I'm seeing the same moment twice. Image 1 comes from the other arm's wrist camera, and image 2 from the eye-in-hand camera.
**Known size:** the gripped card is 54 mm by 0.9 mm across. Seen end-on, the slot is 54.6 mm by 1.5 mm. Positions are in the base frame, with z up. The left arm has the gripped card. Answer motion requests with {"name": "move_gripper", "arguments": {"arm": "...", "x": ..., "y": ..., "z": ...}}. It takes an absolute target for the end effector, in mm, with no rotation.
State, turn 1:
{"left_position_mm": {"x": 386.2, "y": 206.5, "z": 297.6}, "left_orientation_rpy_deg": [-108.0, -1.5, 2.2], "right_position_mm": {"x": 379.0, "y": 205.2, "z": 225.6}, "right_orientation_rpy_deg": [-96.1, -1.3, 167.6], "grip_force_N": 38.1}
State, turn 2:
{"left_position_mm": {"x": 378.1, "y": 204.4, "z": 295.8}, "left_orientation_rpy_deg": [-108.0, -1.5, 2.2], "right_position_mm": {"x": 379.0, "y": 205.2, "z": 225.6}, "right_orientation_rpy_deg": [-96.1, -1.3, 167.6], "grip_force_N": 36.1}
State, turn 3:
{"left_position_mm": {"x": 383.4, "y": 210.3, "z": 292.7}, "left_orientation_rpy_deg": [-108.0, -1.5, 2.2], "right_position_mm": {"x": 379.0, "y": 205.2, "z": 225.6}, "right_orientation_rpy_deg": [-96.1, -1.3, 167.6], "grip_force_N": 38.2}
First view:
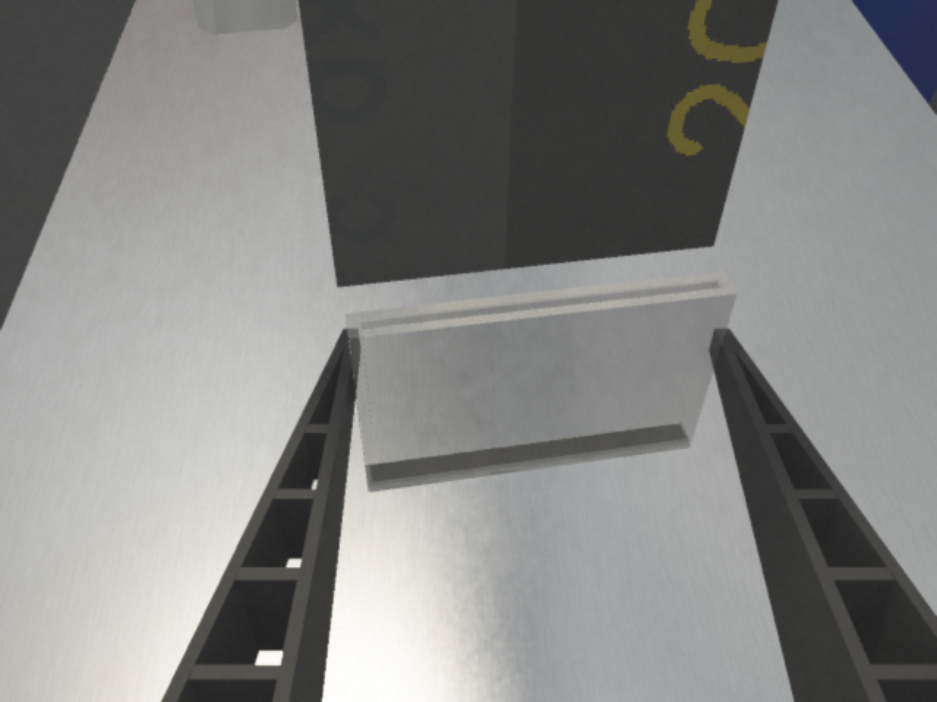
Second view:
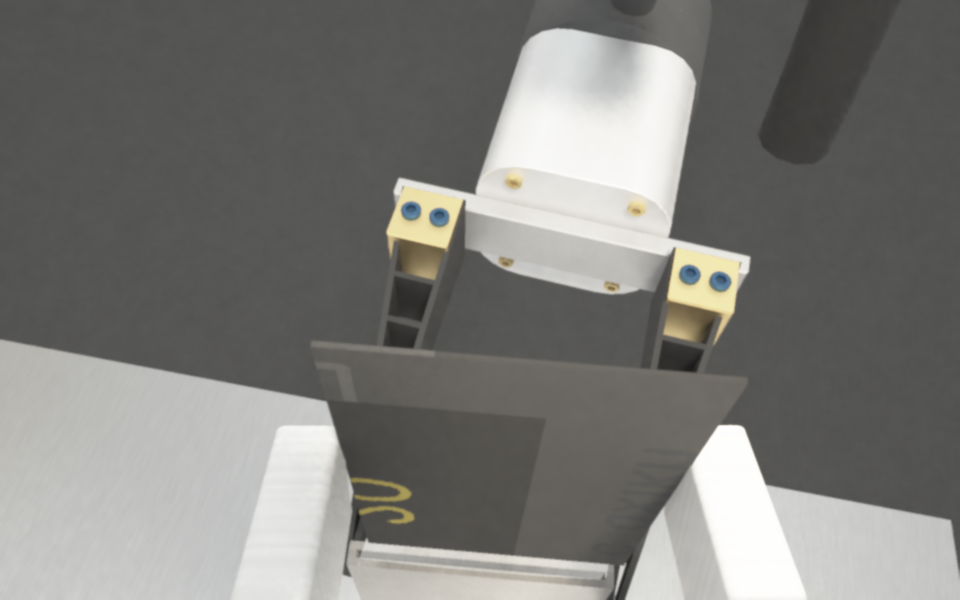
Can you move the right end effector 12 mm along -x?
{"name": "move_gripper", "arguments": {"arm": "right", "x": 367.0, "y": 205.2, "z": 225.6}}
